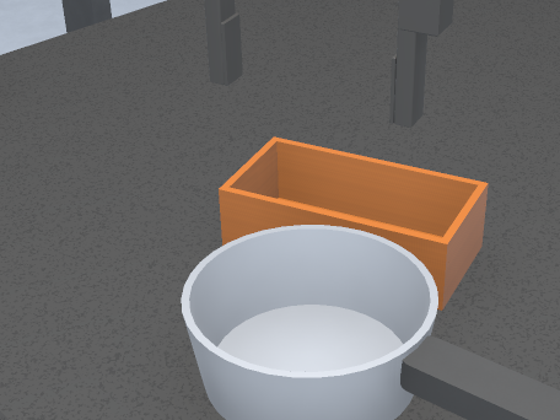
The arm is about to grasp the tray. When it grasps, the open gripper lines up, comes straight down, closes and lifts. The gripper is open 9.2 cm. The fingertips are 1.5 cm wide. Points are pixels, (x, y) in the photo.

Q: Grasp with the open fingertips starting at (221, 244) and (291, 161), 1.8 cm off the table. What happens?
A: It's held firmly, and lifts cleanly.
